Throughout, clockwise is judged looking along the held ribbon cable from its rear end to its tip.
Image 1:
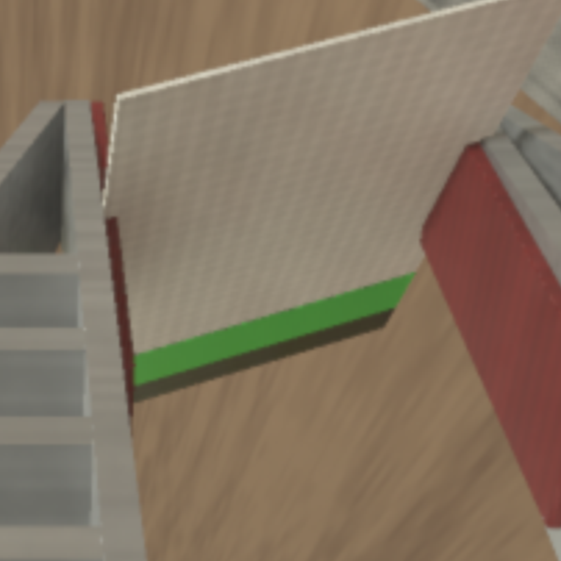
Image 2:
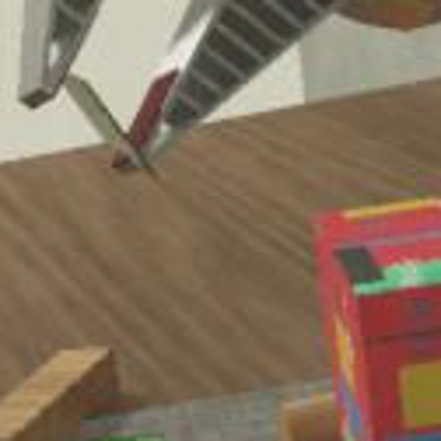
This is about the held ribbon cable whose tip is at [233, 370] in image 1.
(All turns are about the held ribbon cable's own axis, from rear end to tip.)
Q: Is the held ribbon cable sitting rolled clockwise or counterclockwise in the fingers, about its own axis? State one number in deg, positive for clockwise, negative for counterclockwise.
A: -17
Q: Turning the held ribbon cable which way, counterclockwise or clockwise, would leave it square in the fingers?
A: clockwise
